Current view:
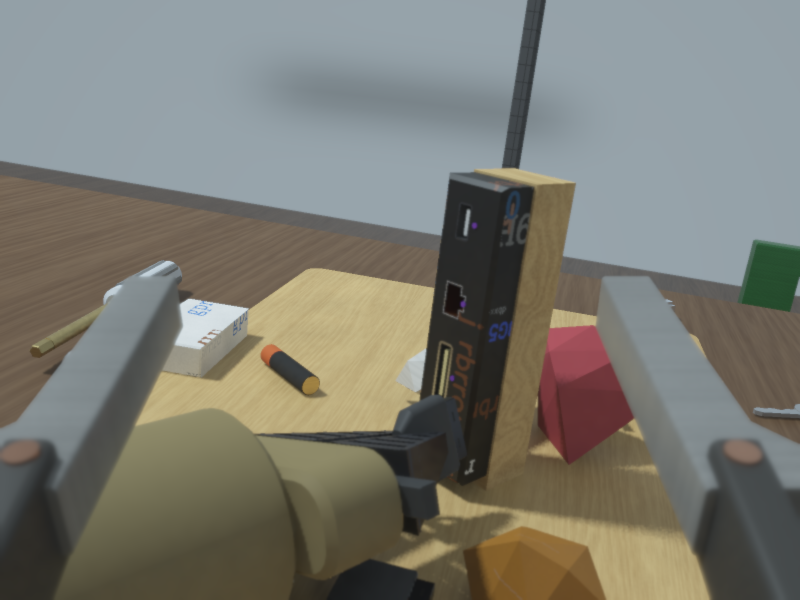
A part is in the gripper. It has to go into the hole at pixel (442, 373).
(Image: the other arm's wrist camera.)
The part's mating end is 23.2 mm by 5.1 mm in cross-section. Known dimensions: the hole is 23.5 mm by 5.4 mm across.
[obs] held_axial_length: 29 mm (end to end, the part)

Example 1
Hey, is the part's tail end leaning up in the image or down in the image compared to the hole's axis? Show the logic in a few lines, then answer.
Leading end at (456, 426)
10 mm back along its center line: (438, 436)
If it were straight, that would be at (438, 433)
The difference has a component of 3.0 px down in the image
At about 2.78 px/mm, that's 3.0 / 2.78 = 1.1 mm
Its tail end leans asin(1.1 / 10) = 6° that way, so its leading end points up in the image
Answer: Down
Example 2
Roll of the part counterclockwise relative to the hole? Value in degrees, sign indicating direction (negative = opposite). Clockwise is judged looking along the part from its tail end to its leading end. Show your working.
Across its leading end, its midline runs from (450, 396) to (463, 455)
Matched to the hole, that would run from (458, 399) to (454, 453)
So it's rolled about 21° counterclockwise
Answer: 21
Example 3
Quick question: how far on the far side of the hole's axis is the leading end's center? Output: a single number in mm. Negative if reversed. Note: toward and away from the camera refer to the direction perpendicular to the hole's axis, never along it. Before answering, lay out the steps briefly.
Leading end at (456, 426), hole at (442, 373)
Gap along the axis ≈ 5.5 mm
Pushed straight in, it lands at (466, 423)
Its miss has a component of 7.5 px toward the camera
Scale that way ≈ 1.86 px/mm
Offset = 7.5 / 1.86 = 4.0 mm
Answer: -4.0
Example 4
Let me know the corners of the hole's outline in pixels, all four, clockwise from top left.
(441, 342), (451, 347), (443, 403), (433, 398)
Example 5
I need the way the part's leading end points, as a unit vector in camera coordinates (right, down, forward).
[0.70, -0.24, 0.68]
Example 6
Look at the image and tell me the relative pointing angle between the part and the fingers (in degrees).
6°
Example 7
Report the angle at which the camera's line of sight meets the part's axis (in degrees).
47°
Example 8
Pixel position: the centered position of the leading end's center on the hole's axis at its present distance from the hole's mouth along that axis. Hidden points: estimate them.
(432, 375)
